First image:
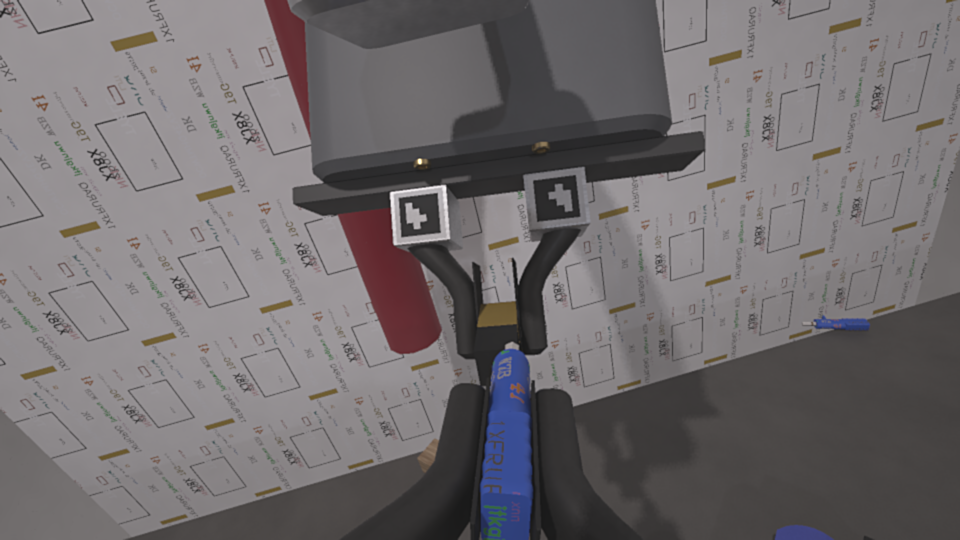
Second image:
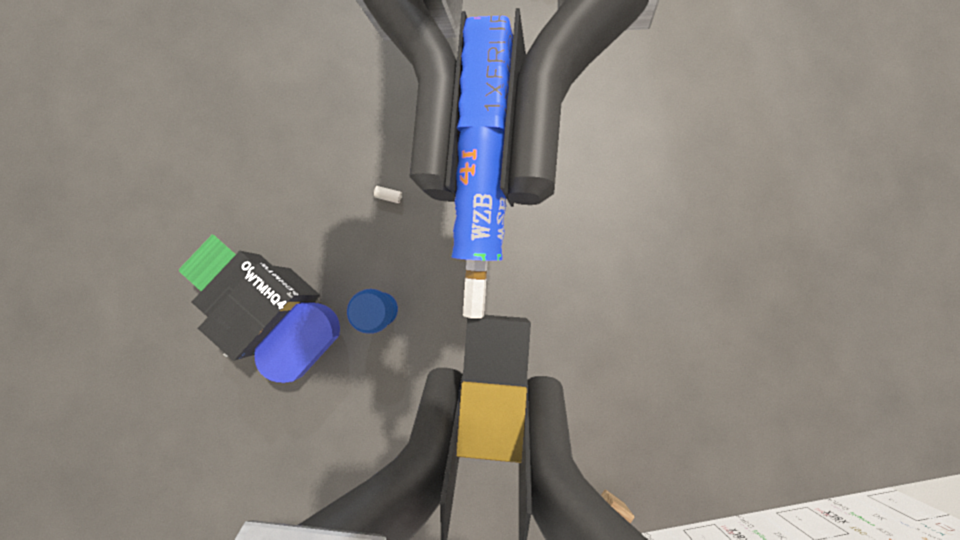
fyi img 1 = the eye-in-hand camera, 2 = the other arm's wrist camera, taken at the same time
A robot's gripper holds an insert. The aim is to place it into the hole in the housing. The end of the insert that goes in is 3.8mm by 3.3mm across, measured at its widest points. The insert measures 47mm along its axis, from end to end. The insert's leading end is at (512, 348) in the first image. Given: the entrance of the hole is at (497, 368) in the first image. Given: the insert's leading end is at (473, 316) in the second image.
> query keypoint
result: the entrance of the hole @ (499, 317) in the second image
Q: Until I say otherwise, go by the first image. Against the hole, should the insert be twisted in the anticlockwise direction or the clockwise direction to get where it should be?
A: anticlockwise
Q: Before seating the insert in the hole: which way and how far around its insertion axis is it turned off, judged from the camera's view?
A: clockwise 8°
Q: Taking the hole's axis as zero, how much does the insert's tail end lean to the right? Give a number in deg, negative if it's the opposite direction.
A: -1
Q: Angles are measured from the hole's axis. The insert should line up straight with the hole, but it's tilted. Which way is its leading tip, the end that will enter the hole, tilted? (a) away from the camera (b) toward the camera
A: a
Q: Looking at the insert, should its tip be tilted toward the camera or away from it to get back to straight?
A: toward
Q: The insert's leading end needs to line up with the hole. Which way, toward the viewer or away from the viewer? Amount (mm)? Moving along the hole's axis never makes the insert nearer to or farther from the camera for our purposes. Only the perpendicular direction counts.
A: 7 mm away
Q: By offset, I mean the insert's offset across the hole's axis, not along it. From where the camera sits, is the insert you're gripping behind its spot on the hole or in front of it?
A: In front
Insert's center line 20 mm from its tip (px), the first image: (510, 398)
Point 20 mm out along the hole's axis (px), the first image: (494, 429)
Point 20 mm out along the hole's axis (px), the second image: (506, 212)
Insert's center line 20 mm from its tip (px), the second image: (481, 199)
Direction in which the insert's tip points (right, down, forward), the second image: [-0.06, 0.99, 0.08]
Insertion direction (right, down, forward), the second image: [-0.07, 1.00, -0.04]
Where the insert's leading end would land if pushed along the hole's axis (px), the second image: (473, 318)
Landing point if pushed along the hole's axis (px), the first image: (512, 347)
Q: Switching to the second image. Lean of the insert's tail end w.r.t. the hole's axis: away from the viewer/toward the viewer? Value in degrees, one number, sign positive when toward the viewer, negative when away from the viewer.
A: 7
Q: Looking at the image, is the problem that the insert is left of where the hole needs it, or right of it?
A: It's left of it.
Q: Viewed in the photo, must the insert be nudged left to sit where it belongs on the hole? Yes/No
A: No
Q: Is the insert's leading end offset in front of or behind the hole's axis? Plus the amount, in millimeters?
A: 6 mm in front
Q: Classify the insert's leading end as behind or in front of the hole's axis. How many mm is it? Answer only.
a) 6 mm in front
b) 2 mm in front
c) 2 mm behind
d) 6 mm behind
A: a
